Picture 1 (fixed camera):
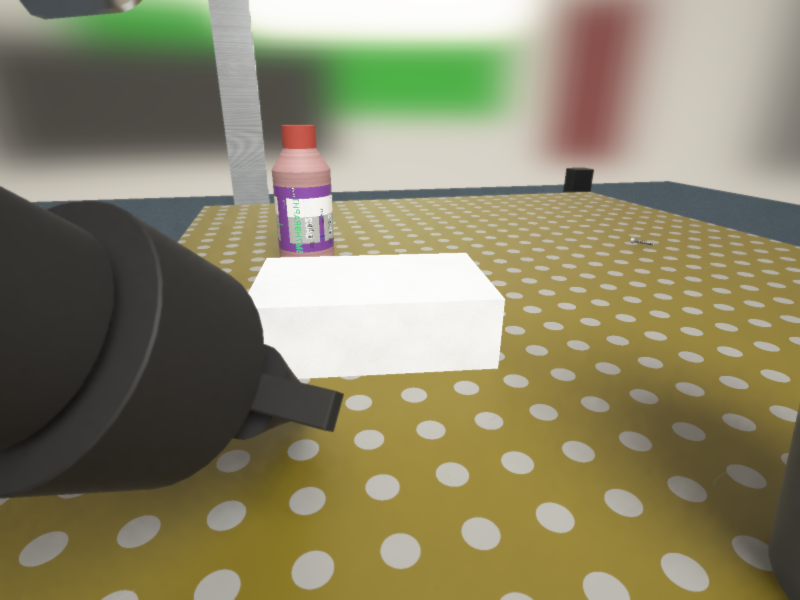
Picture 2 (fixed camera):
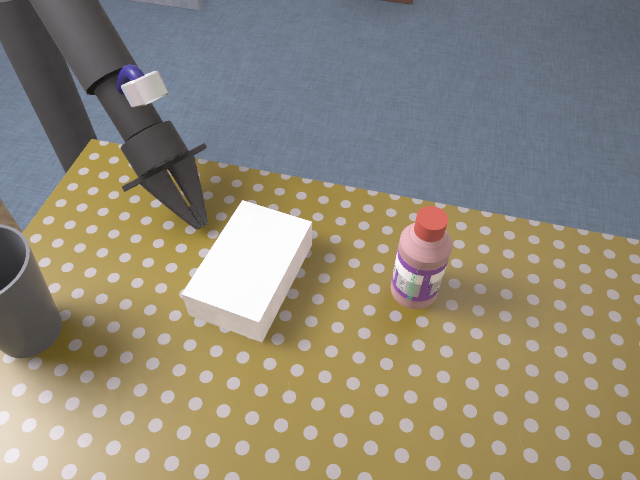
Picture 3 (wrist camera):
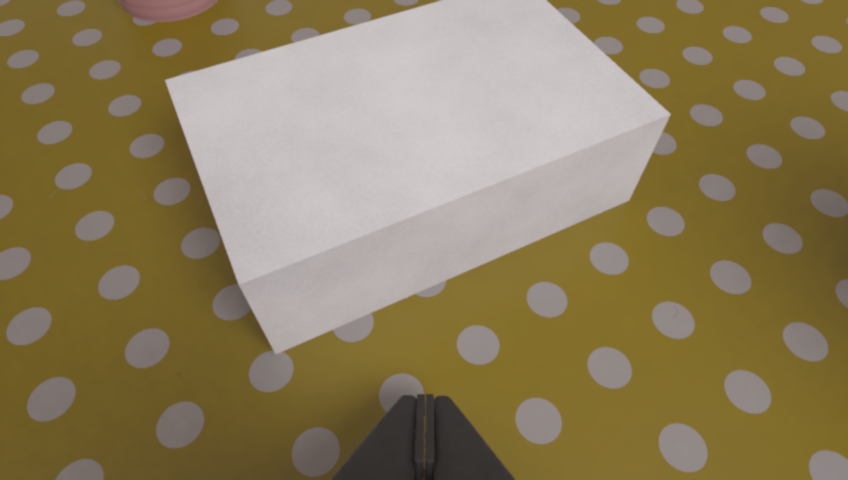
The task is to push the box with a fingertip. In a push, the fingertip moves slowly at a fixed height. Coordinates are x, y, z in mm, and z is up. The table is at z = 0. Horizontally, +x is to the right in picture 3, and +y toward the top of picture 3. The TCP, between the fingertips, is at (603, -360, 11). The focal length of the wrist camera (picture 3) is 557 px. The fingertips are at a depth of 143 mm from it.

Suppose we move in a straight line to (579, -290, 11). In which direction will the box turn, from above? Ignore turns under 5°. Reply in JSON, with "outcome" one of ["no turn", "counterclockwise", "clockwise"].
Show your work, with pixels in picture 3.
The push goes from (425, 412) to (353, 201).
In picture 3, it goes mostly up.
The center of mass is at (412, 144). Projected to the push's height, it's at (413, 163).
The push's line passes left of the center of mass.
Pushing up, left of the center of mass, turns it clockwise.
Answer: {"outcome": "clockwise"}
